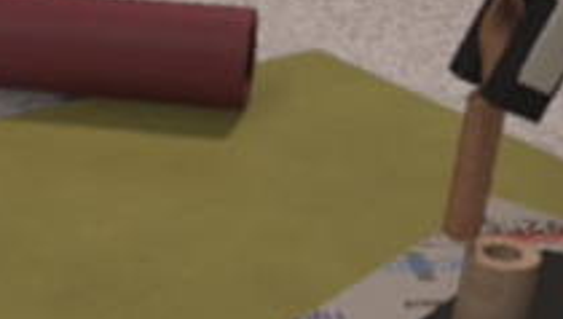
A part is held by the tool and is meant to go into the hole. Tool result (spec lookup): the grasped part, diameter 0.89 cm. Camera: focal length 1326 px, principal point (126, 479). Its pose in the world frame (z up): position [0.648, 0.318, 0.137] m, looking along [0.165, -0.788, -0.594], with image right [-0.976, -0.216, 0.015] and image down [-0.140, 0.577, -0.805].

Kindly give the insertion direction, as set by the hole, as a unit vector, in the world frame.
[0.00, 0.00, -1.00]
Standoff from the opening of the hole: 1.8 mm

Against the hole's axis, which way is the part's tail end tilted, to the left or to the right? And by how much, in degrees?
Right, 1°

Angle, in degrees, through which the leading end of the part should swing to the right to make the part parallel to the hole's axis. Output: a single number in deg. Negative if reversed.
1

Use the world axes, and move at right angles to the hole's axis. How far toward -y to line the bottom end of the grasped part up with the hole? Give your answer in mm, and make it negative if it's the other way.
-3.0
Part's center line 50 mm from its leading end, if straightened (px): (499, 17)
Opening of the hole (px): (502, 252)
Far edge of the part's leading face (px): (462, 228)
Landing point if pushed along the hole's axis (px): (459, 242)
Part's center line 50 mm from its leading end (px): (503, 20)

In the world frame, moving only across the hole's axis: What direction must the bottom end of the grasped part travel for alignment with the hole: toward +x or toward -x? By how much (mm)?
-x, 9.9 mm
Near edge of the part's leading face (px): (459, 242)
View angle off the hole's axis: 65°
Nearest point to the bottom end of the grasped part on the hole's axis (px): (504, 245)
